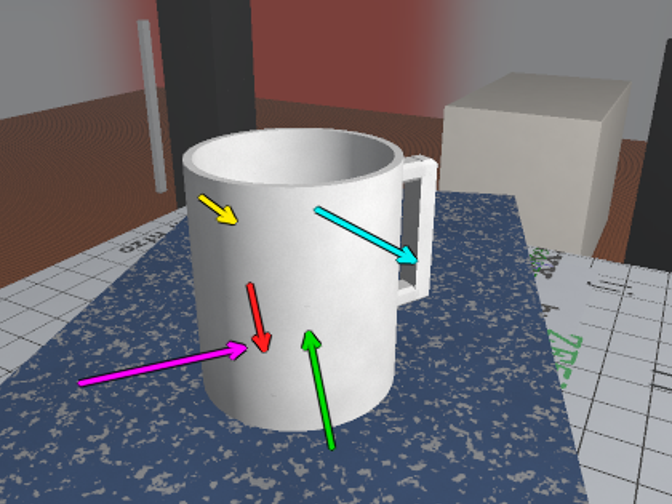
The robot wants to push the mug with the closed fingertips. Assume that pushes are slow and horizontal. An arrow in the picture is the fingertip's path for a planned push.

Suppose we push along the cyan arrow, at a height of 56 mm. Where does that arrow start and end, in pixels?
From (317, 209) to (413, 260)

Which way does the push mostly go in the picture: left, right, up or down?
right

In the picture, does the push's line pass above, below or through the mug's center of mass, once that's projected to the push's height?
Above it

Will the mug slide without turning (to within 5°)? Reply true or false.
false
